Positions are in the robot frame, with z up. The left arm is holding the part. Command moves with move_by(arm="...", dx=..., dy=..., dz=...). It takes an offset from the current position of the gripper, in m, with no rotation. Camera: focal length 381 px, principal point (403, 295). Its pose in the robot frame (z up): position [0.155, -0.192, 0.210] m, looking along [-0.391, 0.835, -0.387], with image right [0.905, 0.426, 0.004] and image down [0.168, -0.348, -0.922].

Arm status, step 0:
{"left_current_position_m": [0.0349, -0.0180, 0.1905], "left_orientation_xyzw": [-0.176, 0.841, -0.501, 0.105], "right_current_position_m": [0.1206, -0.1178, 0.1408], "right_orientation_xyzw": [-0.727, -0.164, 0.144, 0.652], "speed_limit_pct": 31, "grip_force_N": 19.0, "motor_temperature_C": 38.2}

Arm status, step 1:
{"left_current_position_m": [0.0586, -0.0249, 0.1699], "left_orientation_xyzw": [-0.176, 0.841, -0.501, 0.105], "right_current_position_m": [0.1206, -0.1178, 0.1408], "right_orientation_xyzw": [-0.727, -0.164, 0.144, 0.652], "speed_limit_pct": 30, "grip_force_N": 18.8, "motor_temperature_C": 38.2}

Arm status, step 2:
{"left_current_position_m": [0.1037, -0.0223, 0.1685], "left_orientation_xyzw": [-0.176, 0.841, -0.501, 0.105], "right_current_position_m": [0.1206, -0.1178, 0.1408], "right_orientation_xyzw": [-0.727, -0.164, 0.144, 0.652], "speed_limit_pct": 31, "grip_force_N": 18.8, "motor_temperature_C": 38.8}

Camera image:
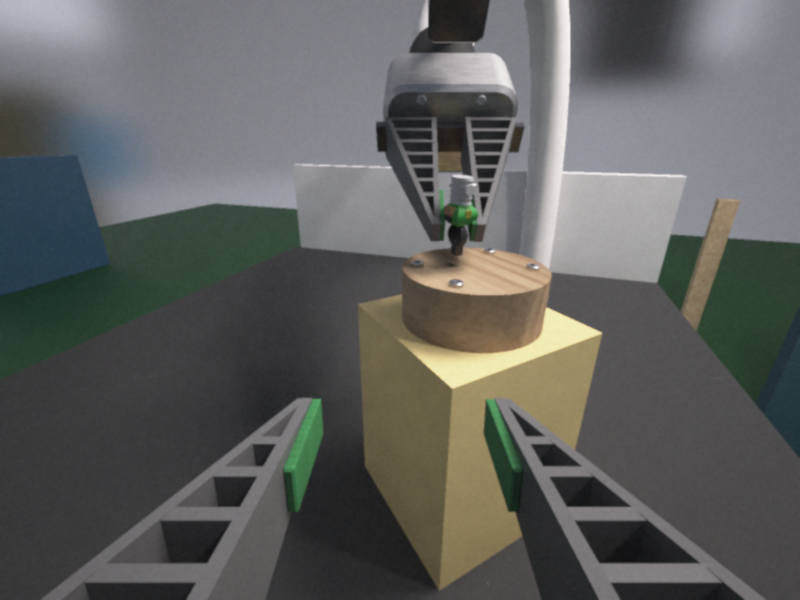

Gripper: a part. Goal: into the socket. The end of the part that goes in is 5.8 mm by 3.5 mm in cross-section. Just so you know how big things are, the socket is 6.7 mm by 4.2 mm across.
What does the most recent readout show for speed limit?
31%

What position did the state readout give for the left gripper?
[0.1037, -0.0223, 0.1685]
